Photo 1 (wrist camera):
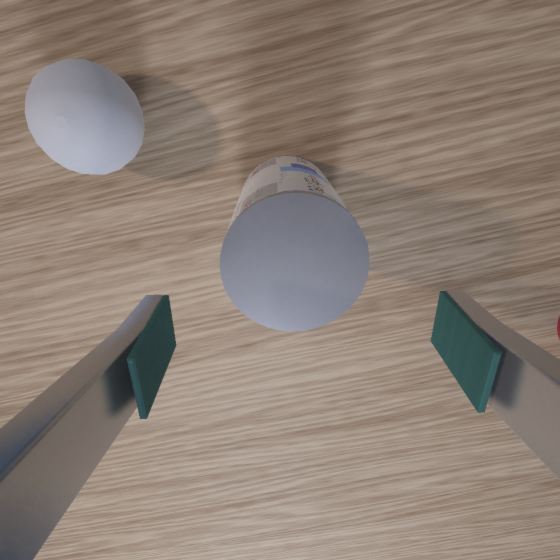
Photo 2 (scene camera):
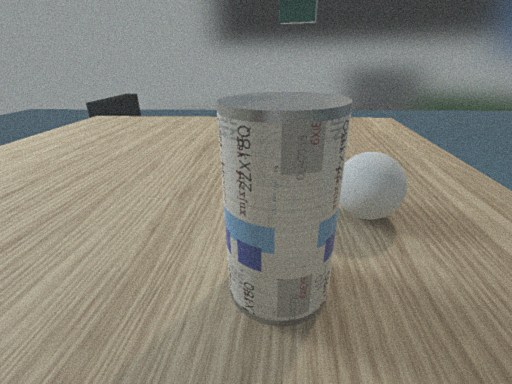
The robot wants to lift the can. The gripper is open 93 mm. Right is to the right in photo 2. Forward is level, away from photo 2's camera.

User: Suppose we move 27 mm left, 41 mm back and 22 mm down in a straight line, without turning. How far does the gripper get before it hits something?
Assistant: All the way
